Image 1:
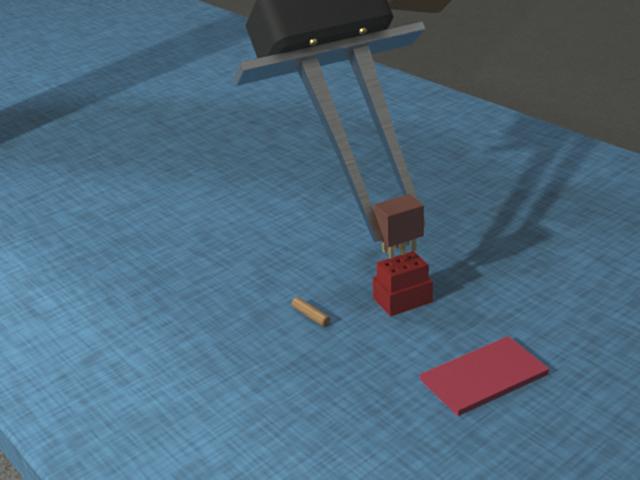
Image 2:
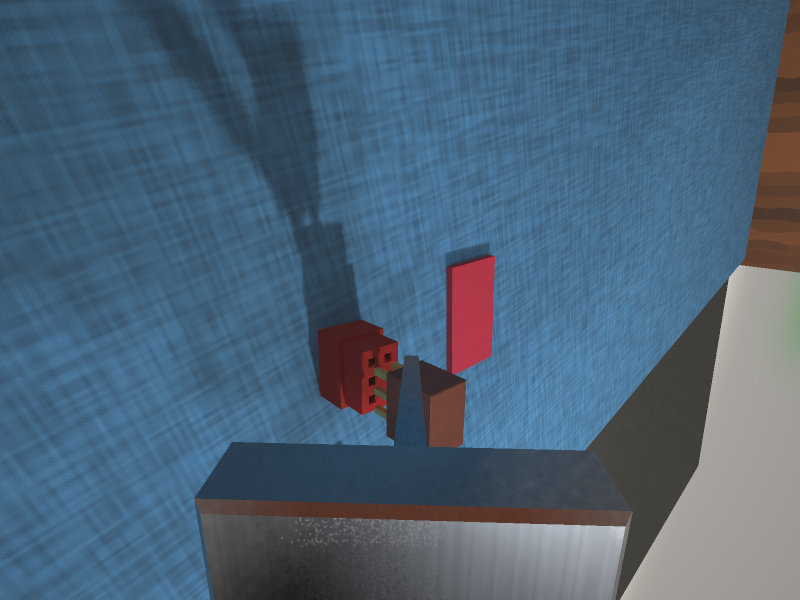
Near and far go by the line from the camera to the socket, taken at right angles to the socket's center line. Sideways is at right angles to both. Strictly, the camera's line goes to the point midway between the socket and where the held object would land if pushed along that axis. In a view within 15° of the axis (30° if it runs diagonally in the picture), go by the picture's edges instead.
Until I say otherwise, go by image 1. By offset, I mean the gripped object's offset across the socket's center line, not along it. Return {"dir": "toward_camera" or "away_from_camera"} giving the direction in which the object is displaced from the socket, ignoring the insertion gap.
{"dir": "away_from_camera"}
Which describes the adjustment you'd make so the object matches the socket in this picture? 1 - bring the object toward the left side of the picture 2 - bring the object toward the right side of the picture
2
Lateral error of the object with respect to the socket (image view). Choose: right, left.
Left
